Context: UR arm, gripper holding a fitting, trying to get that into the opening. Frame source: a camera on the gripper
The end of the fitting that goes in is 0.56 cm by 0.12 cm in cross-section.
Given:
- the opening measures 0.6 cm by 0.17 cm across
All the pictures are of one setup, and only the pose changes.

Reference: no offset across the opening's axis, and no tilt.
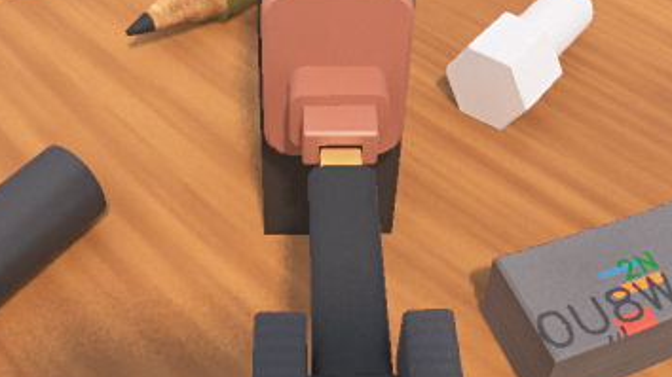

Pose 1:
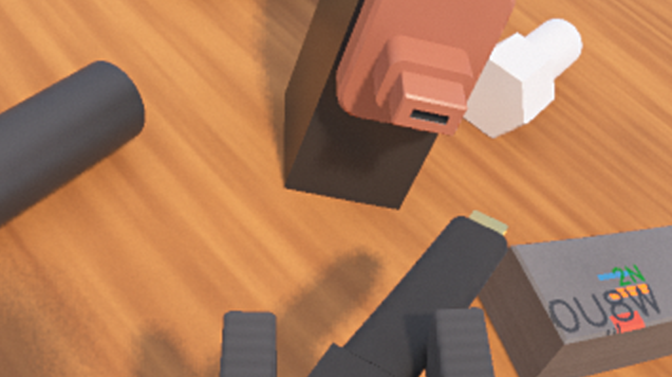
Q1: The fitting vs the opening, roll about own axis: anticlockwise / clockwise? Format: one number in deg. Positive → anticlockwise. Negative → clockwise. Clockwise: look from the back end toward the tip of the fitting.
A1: 7
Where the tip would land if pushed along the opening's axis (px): (472, 138)

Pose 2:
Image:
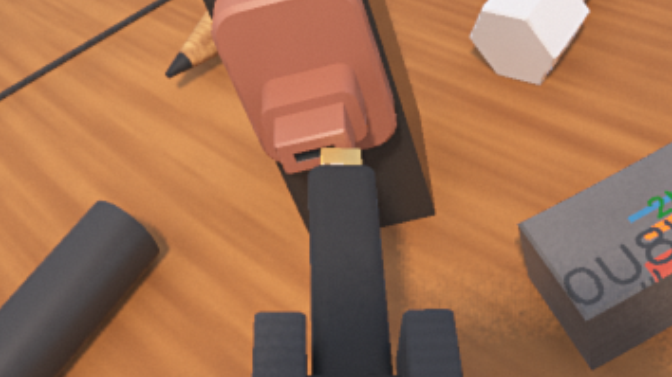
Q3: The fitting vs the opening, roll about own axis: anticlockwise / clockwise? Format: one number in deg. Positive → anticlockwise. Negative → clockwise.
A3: -19
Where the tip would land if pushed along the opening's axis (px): (340, 147)

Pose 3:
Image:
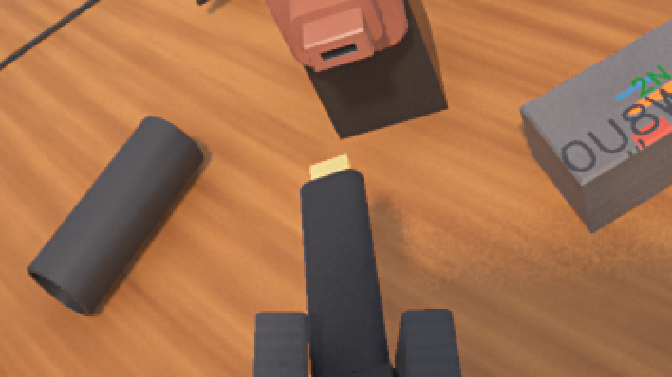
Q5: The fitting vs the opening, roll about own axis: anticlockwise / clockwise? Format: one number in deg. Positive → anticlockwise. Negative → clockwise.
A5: 2
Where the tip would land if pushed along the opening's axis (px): (320, 43)

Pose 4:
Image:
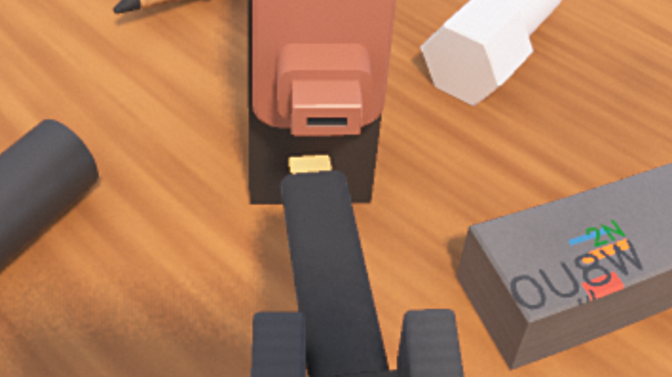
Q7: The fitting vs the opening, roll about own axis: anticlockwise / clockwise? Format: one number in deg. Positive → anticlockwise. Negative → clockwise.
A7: 1
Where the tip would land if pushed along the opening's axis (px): (306, 115)

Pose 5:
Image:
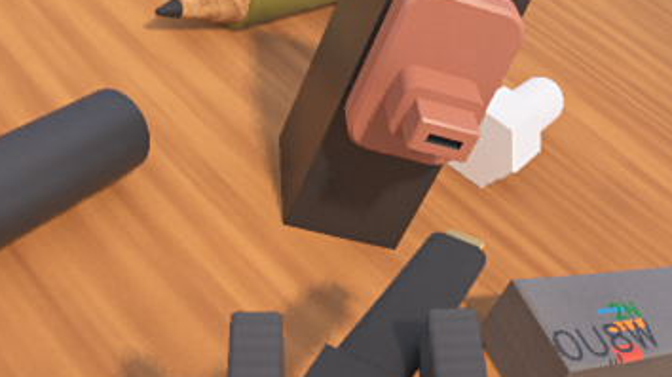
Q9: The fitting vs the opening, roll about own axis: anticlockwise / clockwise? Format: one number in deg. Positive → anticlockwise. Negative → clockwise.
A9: 10
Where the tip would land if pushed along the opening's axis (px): (446, 166)

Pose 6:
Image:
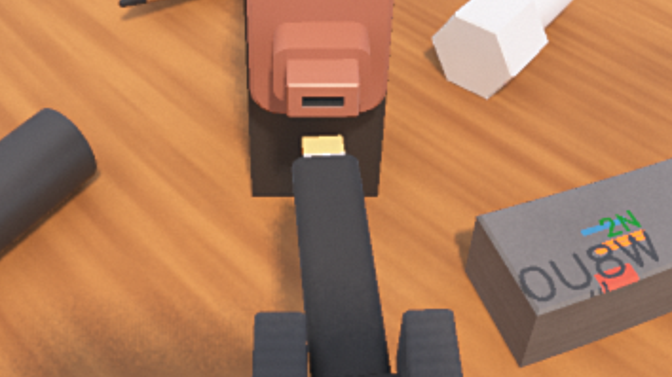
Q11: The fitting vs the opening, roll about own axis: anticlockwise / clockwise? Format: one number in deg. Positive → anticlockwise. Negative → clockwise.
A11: 0
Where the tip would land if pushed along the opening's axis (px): (320, 108)

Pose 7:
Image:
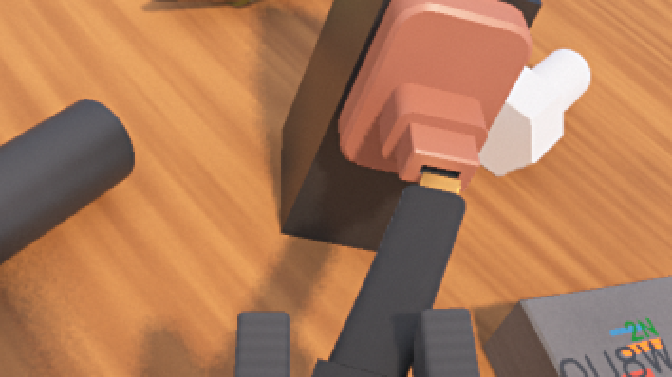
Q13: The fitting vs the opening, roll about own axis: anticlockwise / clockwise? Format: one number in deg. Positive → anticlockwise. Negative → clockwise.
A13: 17
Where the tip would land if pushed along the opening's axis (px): (441, 172)
